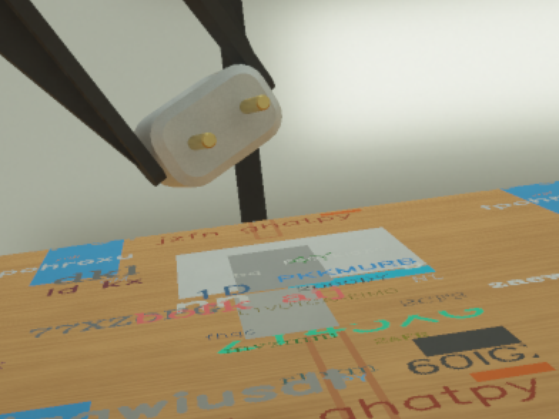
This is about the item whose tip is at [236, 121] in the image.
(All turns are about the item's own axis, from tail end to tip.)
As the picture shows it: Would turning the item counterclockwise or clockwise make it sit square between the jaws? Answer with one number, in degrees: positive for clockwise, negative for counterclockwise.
-5
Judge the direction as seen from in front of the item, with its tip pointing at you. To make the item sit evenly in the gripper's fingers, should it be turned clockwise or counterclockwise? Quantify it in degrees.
5° counterclockwise
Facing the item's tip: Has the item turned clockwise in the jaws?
Yes
